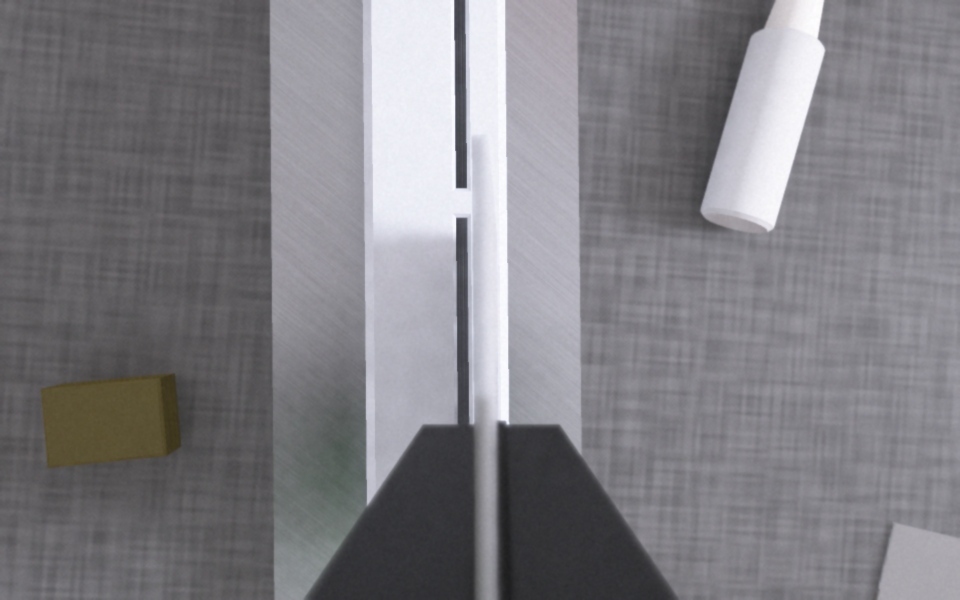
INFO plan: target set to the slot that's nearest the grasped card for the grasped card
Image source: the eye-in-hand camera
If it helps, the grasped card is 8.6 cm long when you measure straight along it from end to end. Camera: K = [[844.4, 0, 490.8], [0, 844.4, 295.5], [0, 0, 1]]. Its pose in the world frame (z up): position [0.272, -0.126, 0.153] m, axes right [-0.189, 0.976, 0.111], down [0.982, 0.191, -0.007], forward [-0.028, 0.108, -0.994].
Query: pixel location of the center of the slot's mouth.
(463, 383)

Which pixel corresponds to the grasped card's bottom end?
(495, 401)

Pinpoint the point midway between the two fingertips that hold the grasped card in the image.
(491, 448)

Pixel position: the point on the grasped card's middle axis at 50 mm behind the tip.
(491, 463)

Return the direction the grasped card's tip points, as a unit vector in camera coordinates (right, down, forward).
[0.01, 0.00, 1.00]

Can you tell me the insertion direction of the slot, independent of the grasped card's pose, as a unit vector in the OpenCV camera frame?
[-0.11, 0.01, 0.99]

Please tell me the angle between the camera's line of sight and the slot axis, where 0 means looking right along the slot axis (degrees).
7.1 degrees

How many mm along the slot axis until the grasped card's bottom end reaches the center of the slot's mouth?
Can't tell exactly when looking along the axis: probably 0 to 7 mm. A look from the side would settle it.

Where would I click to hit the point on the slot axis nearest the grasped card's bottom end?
(464, 385)

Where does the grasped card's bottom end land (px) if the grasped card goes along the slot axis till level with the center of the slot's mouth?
(493, 399)

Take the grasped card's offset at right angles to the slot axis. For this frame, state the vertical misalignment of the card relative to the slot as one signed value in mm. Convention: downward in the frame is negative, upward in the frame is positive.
-2.6 mm

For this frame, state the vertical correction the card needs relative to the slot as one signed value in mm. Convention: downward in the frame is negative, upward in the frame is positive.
+2.6 mm

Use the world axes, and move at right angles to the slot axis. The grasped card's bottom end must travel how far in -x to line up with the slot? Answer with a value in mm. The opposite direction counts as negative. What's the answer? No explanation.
+1.6

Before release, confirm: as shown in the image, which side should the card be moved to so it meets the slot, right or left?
Left

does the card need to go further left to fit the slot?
yes

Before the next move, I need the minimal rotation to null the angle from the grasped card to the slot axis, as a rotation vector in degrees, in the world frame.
[-7, -2, 0]

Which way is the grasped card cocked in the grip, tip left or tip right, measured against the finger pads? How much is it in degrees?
Right, 0.8 degrees

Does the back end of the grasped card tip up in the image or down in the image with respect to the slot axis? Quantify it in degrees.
Down, 0.5 degrees

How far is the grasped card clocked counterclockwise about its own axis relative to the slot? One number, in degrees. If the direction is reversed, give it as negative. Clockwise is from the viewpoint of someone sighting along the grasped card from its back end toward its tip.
0.0

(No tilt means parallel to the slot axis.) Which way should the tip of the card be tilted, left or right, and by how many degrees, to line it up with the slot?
Left, 7.2 degrees

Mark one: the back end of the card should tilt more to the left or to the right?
right

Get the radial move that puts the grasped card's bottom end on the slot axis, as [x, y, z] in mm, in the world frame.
[-1.6, -5.4, 0.0]

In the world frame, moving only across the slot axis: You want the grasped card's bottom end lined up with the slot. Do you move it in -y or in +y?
-y
